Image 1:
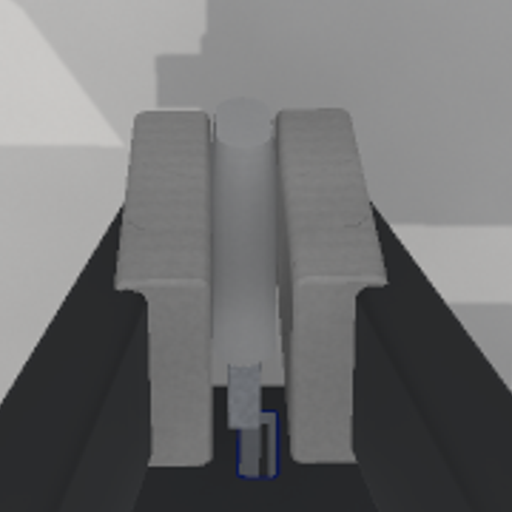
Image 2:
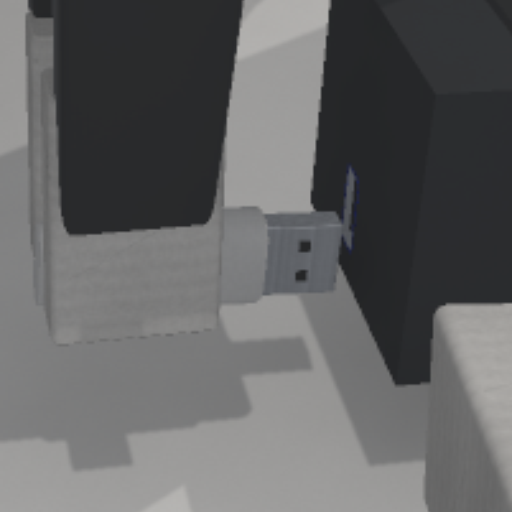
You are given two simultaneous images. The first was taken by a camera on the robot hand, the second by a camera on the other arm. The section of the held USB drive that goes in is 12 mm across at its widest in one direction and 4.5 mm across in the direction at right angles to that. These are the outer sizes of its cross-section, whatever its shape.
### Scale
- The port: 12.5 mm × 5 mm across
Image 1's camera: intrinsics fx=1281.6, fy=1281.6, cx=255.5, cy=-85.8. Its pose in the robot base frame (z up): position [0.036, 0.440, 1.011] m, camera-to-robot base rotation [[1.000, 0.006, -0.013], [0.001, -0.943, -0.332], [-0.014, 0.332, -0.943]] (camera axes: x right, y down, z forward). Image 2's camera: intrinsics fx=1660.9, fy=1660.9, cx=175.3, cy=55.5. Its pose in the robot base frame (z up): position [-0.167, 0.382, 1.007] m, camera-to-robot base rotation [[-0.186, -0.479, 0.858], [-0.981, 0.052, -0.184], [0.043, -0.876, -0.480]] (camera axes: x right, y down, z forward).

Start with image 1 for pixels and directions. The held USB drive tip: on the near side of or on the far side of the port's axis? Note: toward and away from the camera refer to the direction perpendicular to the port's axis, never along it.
Far side
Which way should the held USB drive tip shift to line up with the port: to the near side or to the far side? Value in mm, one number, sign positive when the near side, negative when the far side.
6.3
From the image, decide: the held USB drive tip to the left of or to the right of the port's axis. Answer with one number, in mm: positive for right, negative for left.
-2.1
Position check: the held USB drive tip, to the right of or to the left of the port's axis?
Left
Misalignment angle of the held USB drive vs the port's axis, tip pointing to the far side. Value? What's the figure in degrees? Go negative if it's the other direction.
2
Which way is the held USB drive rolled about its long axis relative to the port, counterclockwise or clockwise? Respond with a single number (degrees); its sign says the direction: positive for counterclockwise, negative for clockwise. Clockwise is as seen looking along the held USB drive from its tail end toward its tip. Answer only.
3
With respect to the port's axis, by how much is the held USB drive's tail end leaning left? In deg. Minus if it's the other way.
0
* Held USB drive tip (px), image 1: x=243, y=398
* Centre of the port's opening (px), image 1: x=258, y=443
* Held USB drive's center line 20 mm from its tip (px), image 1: x=243, y=284
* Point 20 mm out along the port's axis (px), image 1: x=258, y=323
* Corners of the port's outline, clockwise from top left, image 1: x=241, y=411, x=275, y=412, x=275, y=476, x=239, y=475
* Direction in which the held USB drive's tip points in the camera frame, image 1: [0.00, 0.93, 0.37]
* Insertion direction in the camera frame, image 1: [0.00, 0.94, 0.33]
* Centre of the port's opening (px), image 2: x=349, y=208
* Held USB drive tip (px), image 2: x=335, y=251
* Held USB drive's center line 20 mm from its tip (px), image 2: x=207, y=257
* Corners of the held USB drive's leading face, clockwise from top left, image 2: x=335, y=210, x=343, y=225, x=334, y=292, x=326, y=276
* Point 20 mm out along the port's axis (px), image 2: x=222, y=217
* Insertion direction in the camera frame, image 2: [0.98, -0.05, 0.18]
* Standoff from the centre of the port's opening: 2.4 mm
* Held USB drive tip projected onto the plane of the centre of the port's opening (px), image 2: x=350, y=250
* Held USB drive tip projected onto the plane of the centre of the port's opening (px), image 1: x=243, y=411
